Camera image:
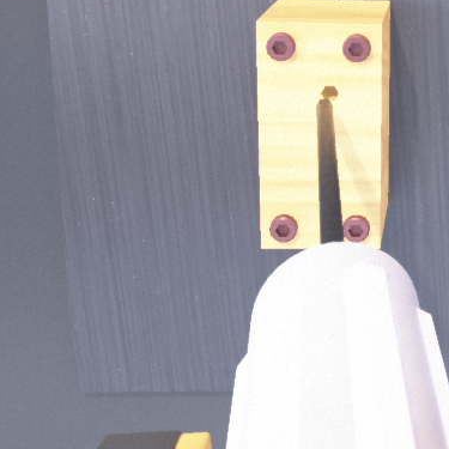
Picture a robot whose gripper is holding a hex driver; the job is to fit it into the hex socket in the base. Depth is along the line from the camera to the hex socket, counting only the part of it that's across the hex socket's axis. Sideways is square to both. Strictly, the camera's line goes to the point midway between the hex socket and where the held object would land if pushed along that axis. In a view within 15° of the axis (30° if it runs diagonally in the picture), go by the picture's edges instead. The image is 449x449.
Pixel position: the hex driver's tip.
(324, 104)

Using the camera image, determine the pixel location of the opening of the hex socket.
(329, 94)

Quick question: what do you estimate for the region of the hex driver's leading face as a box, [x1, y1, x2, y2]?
[316, 97, 331, 111]

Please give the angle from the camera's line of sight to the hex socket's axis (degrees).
20 degrees

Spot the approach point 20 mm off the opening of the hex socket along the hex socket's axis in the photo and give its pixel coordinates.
(315, 125)

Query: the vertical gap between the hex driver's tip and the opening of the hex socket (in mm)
6 mm

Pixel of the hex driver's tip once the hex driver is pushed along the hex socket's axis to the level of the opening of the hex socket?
(327, 96)

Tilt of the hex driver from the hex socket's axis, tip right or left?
Left

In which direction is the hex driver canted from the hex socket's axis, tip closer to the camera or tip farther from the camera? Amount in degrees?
Farther, 4 degrees

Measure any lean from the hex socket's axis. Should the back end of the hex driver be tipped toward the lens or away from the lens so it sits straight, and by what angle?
Away from the lens, 4°

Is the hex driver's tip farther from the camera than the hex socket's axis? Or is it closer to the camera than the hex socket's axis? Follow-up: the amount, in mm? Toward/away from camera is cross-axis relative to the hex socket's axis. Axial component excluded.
Farther, 1 mm

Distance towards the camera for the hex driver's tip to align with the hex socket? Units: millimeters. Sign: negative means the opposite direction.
1

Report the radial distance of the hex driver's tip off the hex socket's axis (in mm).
1 mm
